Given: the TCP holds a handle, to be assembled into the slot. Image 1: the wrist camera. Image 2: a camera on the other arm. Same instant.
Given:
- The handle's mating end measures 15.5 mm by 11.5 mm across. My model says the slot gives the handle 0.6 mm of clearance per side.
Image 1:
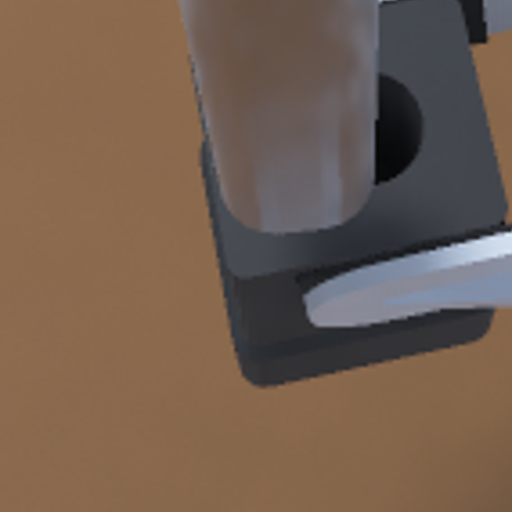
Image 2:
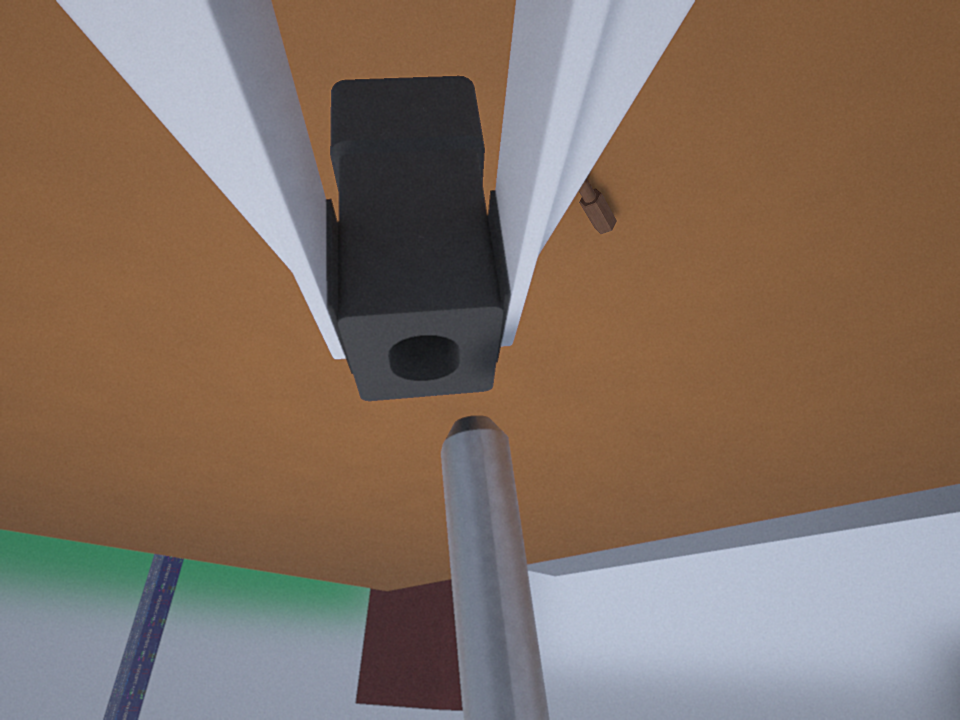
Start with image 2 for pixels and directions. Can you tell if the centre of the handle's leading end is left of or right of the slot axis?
Right
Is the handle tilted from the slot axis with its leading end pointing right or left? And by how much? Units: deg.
0°
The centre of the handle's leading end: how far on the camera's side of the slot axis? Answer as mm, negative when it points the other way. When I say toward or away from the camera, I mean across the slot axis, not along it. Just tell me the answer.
-6.8
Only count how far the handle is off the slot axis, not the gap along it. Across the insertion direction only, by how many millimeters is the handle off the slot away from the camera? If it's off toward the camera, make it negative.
+6.8 mm
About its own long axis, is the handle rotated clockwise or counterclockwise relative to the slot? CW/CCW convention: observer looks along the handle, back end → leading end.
Clockwise
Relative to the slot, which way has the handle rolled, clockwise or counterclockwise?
Clockwise
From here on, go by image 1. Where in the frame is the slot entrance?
[346, 131]
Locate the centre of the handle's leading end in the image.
[298, 184]
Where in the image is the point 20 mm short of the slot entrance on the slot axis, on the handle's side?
[346, 73]
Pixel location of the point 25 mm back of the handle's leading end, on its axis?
[291, 111]
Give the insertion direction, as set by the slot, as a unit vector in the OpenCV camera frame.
[-0.03, 0.42, 0.91]
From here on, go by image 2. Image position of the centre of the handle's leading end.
[471, 426]
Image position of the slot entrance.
[424, 359]
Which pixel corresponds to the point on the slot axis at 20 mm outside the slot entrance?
[433, 466]
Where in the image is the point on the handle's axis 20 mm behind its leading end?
[484, 538]
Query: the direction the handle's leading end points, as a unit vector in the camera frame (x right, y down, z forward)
[-0.11, -0.87, 0.48]
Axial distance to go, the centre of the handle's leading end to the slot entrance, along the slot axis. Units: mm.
10.8 mm
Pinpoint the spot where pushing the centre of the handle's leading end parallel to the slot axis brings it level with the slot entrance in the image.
[465, 373]
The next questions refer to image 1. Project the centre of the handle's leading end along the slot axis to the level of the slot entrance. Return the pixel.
[300, 211]
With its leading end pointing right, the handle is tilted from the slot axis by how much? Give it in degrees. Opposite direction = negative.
0
